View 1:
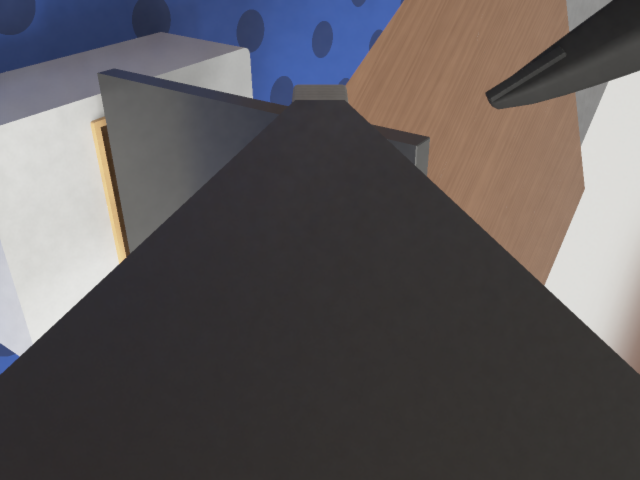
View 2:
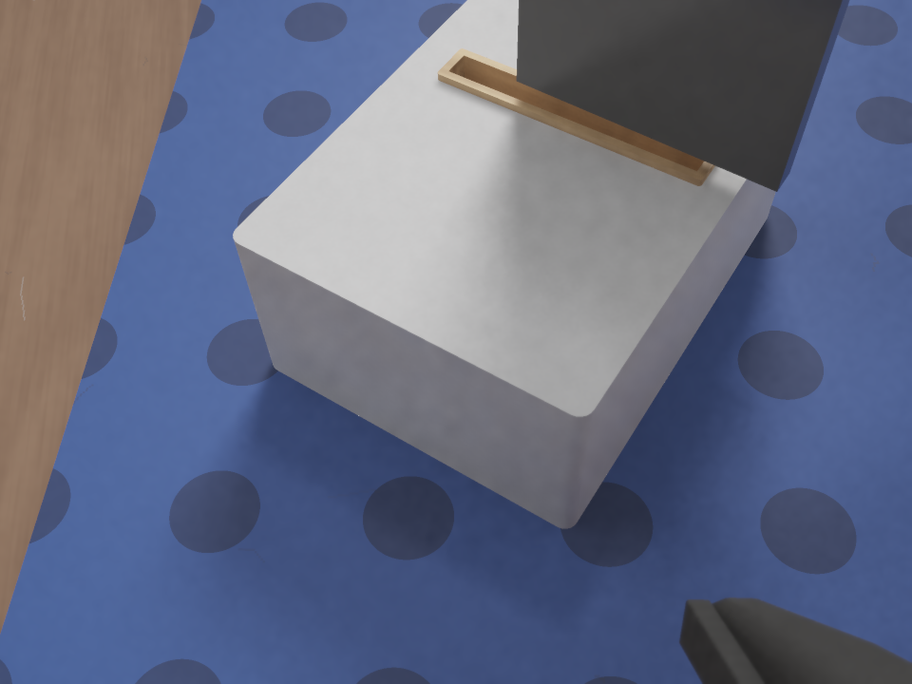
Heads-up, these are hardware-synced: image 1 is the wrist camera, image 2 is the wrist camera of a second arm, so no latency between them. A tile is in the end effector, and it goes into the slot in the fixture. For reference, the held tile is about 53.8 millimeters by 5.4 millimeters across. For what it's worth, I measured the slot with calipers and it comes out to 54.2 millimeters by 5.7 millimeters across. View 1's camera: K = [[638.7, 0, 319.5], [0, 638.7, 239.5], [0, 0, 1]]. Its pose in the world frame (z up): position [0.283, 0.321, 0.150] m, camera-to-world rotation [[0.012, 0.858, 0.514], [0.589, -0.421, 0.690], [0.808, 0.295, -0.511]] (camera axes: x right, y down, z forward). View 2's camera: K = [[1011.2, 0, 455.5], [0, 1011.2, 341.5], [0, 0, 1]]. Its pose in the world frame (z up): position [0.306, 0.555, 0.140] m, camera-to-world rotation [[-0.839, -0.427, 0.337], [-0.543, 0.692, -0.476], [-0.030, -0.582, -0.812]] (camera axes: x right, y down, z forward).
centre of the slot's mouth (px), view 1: [126, 212]
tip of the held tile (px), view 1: [122, 167]
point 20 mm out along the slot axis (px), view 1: [173, 232]
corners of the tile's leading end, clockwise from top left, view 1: [96, 72], [113, 68], [144, 247], [129, 255]
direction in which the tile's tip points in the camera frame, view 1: [-0.82, -0.28, 0.51]
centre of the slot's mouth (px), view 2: [574, 110]
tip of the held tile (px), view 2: [647, 126]
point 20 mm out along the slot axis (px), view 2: [581, 23]
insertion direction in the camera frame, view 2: [0.03, 0.58, 0.81]
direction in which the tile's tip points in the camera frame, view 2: [0.03, 0.57, 0.82]
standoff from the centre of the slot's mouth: 2.7 mm
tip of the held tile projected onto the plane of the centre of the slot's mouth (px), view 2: [645, 137]
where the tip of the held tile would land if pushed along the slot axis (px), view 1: [116, 165]

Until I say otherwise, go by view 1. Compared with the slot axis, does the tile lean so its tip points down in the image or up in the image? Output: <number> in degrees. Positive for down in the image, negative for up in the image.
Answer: 1.1

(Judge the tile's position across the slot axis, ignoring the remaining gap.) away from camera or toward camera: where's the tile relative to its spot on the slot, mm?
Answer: toward camera, 9.8 mm

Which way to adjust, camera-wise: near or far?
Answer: Far.

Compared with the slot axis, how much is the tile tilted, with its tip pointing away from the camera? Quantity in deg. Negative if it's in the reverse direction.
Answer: -0.2

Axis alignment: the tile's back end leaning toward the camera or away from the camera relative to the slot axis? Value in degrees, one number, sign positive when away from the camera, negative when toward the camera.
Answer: 0.2

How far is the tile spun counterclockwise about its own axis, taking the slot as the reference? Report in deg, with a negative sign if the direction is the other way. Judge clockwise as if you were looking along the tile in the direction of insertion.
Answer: -1.1
